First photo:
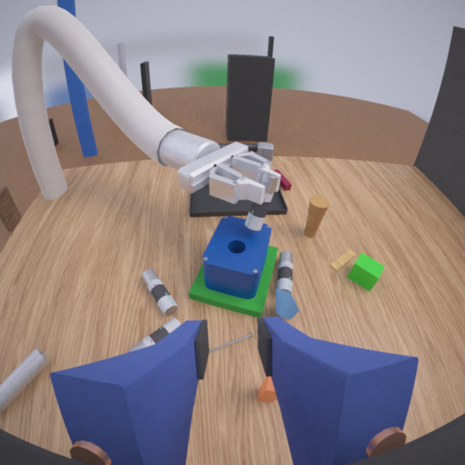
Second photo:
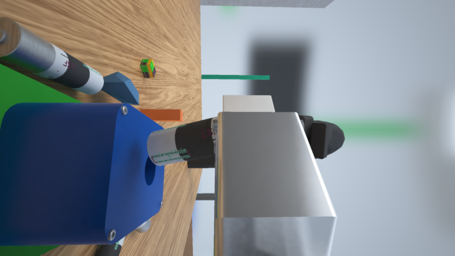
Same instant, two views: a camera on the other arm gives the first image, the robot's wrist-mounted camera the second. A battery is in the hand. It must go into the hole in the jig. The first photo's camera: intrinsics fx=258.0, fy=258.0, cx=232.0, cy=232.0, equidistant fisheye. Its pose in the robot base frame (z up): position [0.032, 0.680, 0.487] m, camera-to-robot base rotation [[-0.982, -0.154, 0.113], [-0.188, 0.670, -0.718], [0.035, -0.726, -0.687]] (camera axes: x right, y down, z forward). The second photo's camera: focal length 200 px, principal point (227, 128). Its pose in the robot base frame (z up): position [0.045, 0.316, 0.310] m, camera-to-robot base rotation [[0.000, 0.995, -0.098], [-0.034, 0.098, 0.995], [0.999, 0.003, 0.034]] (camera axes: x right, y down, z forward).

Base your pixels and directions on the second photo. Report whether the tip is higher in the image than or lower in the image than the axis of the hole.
higher
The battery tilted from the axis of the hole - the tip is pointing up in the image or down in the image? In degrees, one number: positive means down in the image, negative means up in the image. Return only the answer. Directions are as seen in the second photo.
+9
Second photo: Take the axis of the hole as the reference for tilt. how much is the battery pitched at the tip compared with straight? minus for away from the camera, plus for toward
-19°
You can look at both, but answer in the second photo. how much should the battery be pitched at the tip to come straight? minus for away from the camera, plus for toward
+19°
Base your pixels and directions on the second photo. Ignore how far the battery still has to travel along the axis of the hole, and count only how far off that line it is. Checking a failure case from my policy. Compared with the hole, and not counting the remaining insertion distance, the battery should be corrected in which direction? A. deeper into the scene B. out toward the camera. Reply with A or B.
A
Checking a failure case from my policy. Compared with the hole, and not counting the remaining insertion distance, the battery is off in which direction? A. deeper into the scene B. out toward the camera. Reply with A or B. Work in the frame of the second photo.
B
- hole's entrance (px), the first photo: (236, 246)
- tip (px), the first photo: (252, 226)
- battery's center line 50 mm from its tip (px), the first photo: (265, 190)
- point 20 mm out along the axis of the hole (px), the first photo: (237, 234)
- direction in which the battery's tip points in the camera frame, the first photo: [-0.27, 0.86, 0.44]
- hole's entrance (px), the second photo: (150, 169)
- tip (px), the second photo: (157, 148)
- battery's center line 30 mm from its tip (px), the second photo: (203, 138)
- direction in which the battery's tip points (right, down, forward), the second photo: [-0.94, 0.21, 0.26]
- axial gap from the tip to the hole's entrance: 13 mm
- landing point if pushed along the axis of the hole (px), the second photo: (136, 148)
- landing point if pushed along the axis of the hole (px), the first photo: (252, 234)
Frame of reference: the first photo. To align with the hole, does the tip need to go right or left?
left
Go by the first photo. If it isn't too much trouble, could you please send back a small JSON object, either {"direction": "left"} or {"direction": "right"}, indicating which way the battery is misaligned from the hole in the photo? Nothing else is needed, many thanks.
{"direction": "right"}
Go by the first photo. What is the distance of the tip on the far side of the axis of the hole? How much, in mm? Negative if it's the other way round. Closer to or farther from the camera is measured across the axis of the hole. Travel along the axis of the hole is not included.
+25
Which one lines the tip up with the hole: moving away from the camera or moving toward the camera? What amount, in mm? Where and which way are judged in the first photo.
toward, 25 mm
